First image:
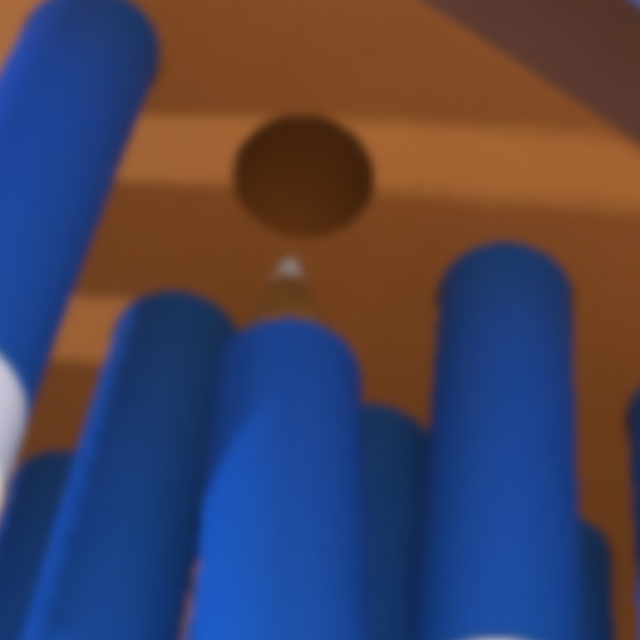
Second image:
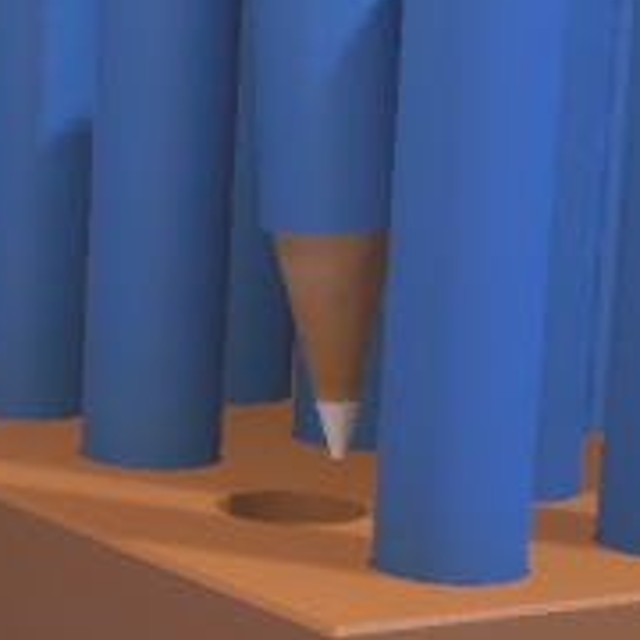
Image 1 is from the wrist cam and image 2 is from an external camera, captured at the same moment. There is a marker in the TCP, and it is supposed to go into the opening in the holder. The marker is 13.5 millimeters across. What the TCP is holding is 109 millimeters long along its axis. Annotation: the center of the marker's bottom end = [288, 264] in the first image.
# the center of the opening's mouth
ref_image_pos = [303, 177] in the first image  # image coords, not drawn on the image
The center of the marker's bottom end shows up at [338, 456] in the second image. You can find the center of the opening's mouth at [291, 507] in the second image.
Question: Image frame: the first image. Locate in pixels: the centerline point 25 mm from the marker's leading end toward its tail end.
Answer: [285, 403]
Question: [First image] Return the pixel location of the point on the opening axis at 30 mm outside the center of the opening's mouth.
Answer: [270, 335]
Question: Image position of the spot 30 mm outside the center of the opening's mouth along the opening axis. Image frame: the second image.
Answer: [309, 180]
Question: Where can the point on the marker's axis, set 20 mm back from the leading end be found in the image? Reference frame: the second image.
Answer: [333, 241]
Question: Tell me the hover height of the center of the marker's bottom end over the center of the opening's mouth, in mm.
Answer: 3
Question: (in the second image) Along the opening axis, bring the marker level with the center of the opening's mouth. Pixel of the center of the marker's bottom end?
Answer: [336, 493]
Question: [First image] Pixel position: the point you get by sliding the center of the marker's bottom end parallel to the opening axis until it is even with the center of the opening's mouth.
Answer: [292, 247]
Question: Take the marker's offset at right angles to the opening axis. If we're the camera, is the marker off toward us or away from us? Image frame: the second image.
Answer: away from us
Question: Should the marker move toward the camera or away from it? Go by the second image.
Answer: toward
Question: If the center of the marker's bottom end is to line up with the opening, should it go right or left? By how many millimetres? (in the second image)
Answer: 4 mm left
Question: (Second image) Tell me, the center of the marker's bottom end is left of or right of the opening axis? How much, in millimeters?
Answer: 4 mm right
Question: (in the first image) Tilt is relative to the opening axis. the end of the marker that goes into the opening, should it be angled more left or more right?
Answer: right
